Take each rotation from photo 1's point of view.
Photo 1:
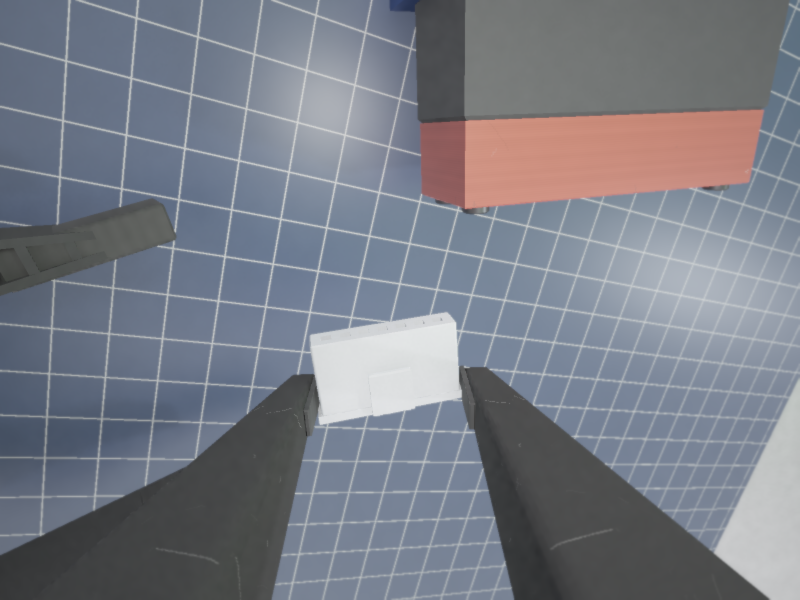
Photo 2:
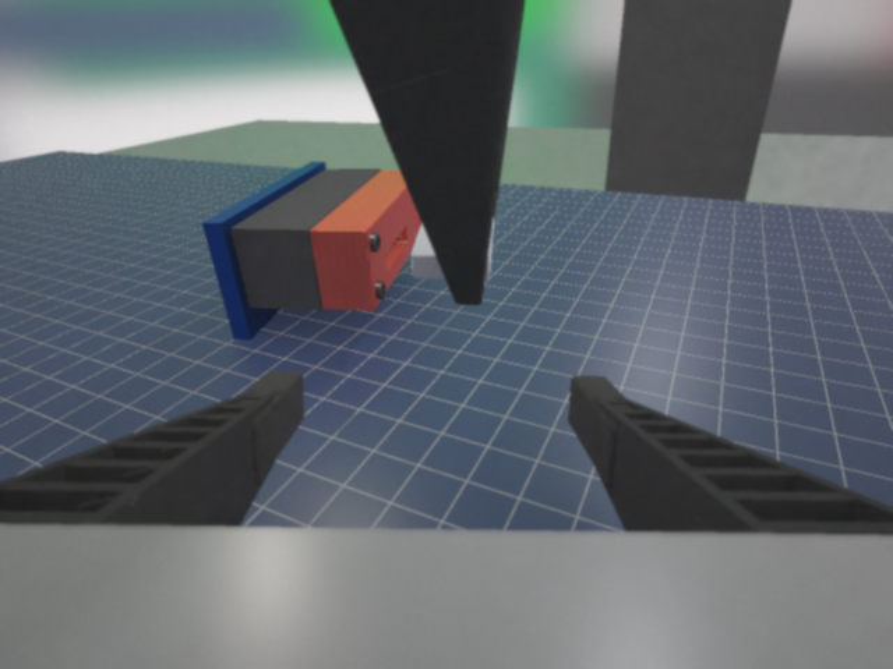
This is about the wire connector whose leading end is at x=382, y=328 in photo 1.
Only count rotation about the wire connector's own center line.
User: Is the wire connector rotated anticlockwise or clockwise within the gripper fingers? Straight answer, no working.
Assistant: anticlockwise
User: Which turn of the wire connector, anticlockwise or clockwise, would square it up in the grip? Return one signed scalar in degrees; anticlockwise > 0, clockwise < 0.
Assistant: -10
